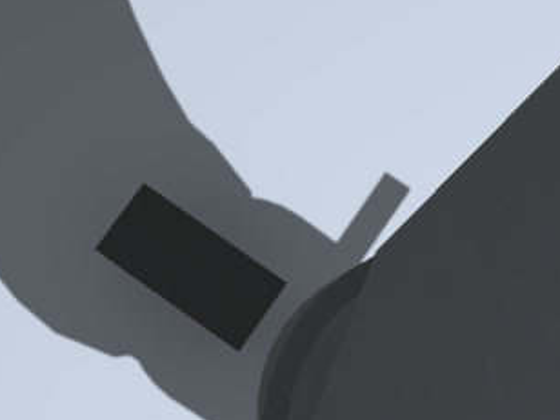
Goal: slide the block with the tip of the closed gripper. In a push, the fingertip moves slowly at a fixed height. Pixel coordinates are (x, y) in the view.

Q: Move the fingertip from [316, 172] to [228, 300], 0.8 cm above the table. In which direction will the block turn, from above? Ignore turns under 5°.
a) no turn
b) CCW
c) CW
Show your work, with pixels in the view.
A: In the view, it goes mostly down.
The center of mass is at [194, 271].
The push's line passes right of the center of mass.
Pushing down, right of the center of mass, turns it clockwise.
Answer: c
